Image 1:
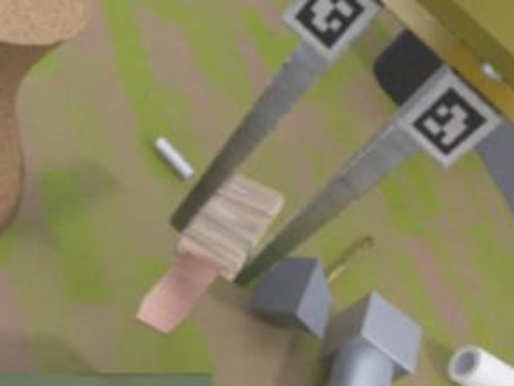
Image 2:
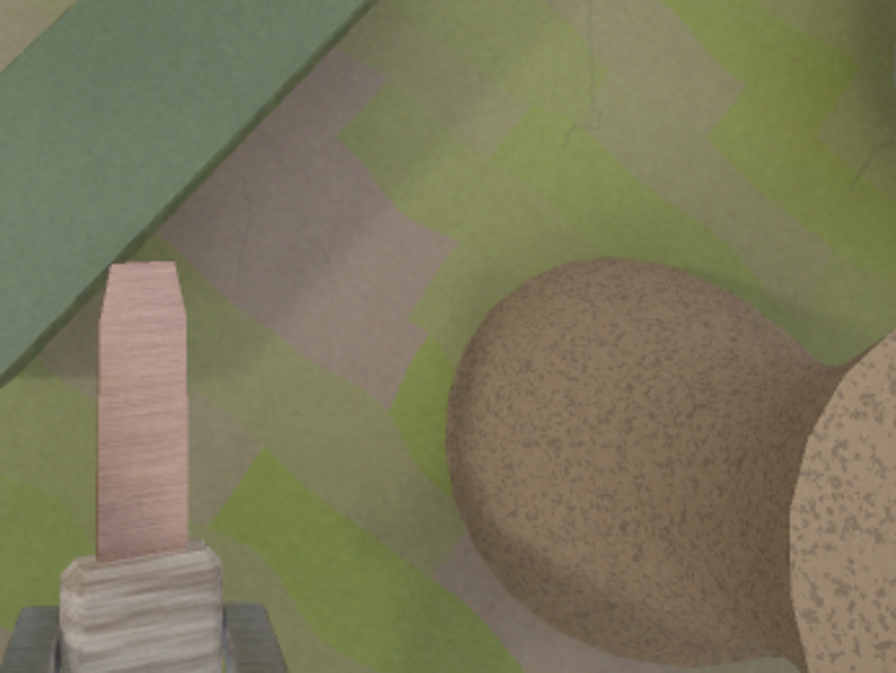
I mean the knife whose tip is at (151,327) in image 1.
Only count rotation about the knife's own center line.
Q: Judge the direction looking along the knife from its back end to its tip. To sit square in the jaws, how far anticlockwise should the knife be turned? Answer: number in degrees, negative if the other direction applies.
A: 19
